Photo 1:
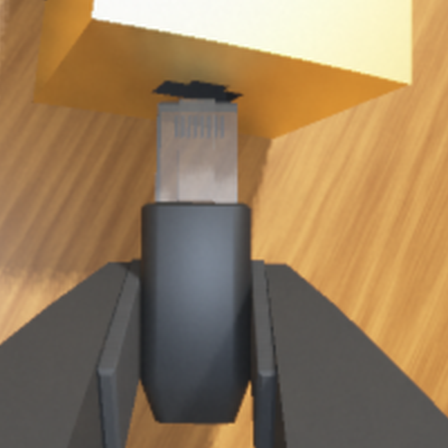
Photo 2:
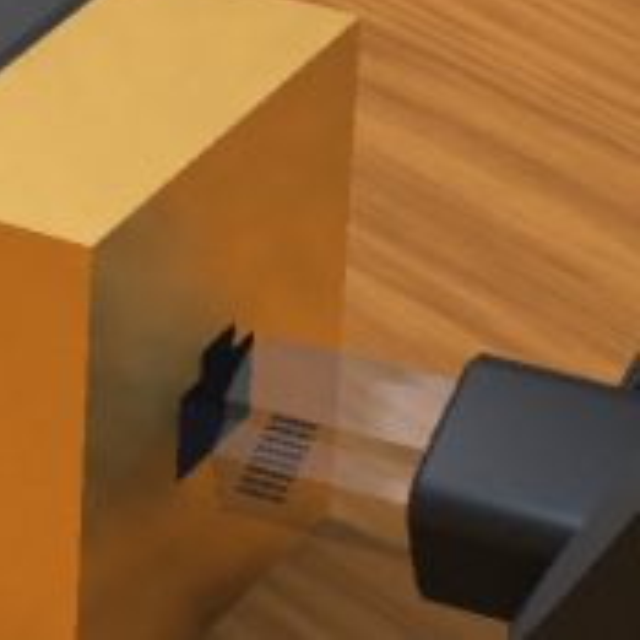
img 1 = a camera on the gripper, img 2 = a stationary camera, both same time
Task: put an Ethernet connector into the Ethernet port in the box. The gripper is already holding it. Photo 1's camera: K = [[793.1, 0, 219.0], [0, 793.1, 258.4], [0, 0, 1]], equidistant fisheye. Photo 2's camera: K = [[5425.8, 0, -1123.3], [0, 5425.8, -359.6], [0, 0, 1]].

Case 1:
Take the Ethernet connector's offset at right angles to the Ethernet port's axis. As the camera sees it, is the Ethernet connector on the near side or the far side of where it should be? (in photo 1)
the far side

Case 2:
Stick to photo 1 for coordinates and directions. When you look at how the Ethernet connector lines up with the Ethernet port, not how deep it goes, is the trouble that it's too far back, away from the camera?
Yes
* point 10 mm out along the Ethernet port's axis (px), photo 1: (192, 158)

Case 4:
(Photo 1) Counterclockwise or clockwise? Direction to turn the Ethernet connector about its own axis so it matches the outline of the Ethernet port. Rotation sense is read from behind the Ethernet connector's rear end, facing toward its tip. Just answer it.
clockwise

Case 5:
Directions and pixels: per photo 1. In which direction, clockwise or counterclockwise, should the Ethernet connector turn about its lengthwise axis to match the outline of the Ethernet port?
clockwise
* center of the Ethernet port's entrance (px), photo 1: (197, 93)
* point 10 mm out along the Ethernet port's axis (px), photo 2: (345, 445)
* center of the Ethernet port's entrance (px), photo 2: (215, 406)
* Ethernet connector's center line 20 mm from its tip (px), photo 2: (516, 492)
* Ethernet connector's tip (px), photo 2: (242, 421)
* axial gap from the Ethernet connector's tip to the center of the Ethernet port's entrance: 1.9 mm

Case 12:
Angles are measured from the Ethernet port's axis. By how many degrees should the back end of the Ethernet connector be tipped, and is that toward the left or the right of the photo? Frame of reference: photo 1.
3°, toward the left.

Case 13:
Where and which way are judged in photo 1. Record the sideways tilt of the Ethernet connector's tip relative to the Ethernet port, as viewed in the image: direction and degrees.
Left, 3°
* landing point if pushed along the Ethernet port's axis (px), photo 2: (218, 414)
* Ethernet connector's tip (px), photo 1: (198, 107)
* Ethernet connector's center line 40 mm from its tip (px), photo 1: (196, 378)
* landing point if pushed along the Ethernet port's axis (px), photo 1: (199, 95)

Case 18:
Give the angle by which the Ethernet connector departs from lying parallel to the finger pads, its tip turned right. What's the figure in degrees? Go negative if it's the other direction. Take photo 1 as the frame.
0

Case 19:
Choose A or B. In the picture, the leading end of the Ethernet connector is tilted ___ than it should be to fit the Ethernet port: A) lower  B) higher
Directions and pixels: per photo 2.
A

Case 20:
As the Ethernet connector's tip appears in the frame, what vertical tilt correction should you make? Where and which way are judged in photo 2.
Tip tilted up
